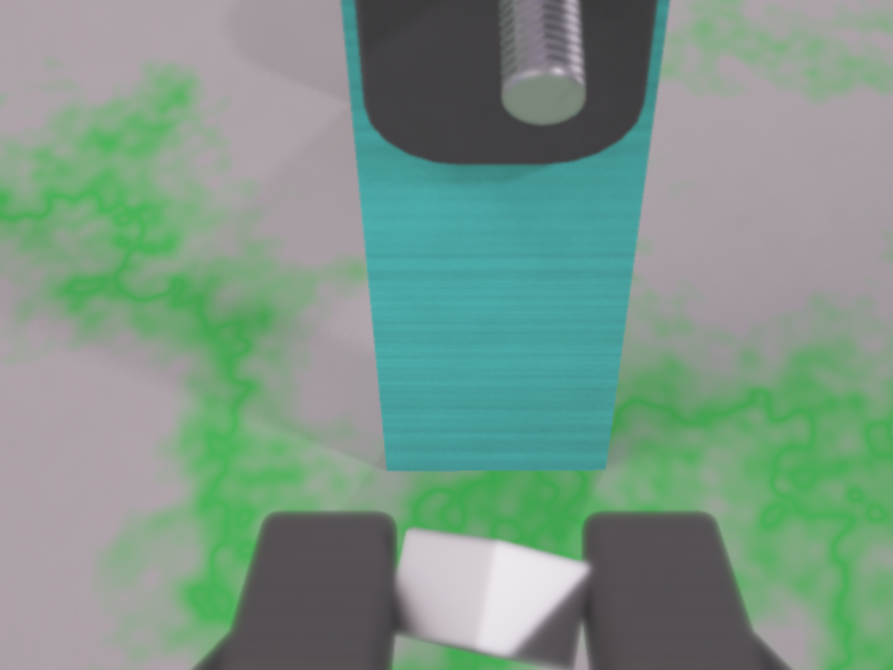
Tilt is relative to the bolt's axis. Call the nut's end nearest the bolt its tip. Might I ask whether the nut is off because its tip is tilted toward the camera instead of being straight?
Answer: Yes

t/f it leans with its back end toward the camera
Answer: false

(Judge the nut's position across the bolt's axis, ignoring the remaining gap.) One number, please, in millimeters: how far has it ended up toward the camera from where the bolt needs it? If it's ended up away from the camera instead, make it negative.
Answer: +3.3 mm

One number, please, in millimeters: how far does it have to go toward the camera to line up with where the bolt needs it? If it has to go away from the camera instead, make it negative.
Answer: -3.3 mm

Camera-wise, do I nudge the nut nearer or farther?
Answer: farther

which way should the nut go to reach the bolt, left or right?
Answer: right

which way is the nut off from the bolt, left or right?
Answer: left

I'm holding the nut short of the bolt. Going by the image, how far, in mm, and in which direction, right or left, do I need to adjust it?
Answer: 4.8 mm, right

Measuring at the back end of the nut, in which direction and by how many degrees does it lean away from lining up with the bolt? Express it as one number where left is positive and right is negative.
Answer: +12°
